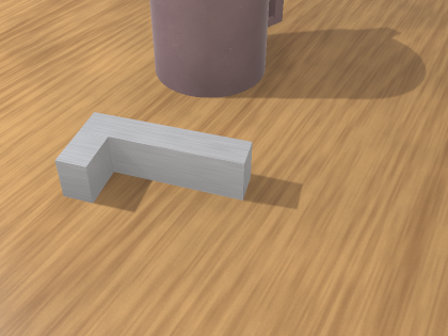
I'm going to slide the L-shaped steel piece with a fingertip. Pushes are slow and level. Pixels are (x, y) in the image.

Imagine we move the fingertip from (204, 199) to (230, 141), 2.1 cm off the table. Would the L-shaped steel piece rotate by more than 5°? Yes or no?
Yes
